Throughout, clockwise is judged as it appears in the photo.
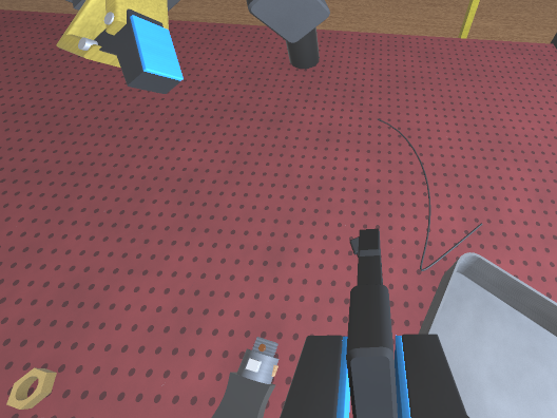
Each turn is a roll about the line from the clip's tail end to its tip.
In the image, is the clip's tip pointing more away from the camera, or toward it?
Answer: away
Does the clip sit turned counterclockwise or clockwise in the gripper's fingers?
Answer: counterclockwise
